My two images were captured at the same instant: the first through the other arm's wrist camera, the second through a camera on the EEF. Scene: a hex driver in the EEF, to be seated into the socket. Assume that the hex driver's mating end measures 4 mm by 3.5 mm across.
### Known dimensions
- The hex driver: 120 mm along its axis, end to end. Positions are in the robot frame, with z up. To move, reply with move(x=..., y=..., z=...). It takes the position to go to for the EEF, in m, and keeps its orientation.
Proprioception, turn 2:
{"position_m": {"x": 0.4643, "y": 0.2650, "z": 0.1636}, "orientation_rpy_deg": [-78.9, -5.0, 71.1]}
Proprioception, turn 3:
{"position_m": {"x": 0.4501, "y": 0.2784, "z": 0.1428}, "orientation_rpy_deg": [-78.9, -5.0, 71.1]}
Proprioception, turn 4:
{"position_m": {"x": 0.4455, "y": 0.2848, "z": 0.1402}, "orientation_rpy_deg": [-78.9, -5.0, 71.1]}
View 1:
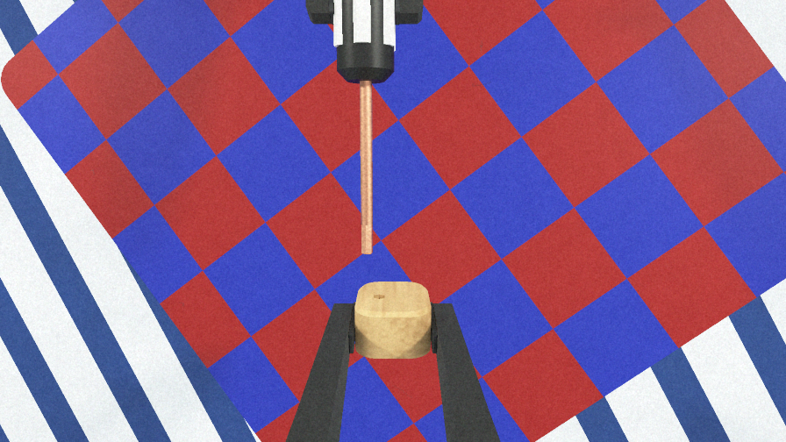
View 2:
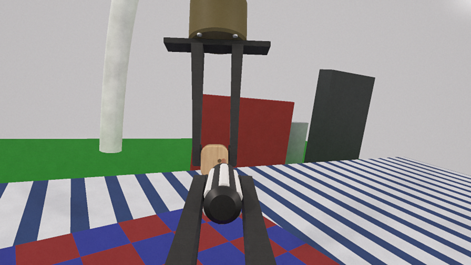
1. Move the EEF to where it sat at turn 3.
move(x=0.4501, y=0.2784, z=0.1428)
